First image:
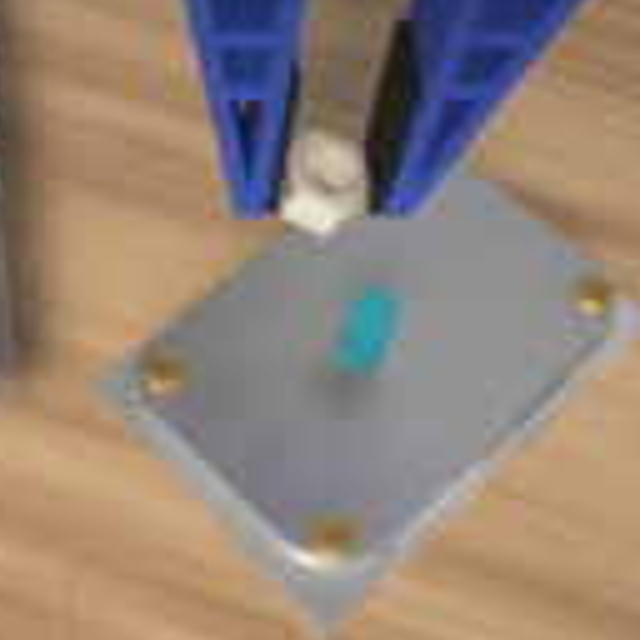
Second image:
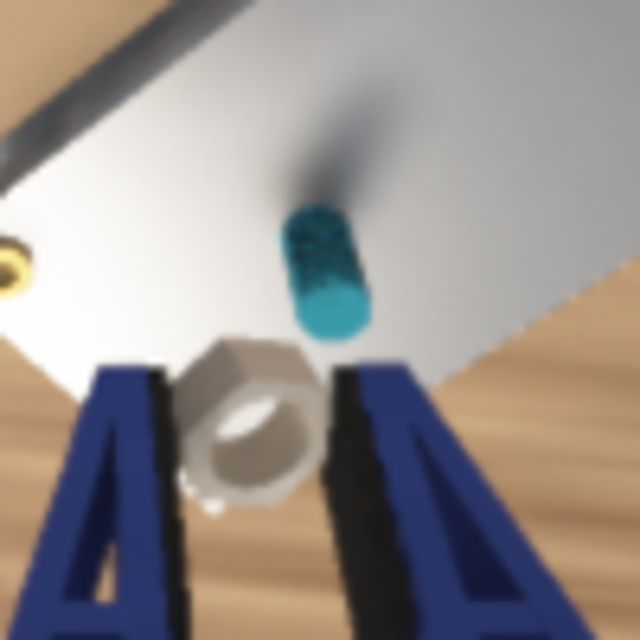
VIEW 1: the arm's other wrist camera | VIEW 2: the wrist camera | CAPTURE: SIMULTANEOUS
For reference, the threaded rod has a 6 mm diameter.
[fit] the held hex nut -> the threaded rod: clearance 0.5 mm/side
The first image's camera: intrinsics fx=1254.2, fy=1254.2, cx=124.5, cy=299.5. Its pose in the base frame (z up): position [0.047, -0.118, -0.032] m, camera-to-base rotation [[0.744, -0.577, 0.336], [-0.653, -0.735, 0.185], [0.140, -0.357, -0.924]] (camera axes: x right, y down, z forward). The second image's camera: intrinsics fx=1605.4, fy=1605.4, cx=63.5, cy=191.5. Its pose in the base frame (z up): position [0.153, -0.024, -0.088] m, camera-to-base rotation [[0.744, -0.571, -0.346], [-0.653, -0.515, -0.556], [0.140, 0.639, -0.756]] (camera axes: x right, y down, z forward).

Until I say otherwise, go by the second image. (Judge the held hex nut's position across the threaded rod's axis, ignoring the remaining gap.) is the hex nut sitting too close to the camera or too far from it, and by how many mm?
too close to the camera, 7.4 mm

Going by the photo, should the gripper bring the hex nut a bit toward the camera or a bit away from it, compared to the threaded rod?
A bit away from the camera, 7.4 mm.

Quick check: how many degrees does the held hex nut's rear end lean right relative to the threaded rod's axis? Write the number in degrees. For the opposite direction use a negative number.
15

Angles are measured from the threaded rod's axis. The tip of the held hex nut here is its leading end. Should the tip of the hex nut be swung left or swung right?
It should be swung right.
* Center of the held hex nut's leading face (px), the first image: (310, 195)
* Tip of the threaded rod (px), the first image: (374, 309)
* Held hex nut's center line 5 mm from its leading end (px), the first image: (328, 170)
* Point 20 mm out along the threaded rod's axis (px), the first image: (406, 219)
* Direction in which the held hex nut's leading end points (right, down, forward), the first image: [-0.27, 0.49, 0.83]
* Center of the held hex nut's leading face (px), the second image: (232, 396)
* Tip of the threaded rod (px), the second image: (335, 313)
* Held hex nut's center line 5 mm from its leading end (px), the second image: (260, 444)
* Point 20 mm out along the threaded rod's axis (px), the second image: (379, 491)
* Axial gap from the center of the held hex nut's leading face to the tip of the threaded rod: 0.0168 m
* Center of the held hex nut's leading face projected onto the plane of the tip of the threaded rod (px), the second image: (211, 255)
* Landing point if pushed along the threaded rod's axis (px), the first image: (293, 272)

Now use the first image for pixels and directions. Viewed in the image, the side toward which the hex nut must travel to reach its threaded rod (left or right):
Right

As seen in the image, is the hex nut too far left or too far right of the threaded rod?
Too far left
